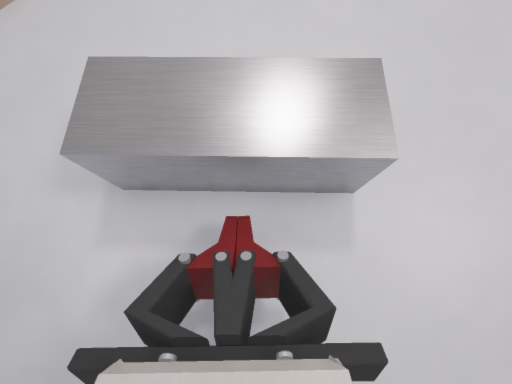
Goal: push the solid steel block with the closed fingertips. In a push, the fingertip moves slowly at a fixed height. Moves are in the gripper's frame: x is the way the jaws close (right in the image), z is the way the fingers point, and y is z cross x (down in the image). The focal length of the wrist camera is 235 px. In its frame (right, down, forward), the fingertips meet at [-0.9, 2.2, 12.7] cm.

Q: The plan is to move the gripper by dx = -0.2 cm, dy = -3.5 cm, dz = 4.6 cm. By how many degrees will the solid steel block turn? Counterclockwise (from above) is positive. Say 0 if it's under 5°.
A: 0

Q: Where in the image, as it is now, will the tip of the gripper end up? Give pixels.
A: [236, 137]

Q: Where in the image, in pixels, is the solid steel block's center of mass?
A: [235, 132]
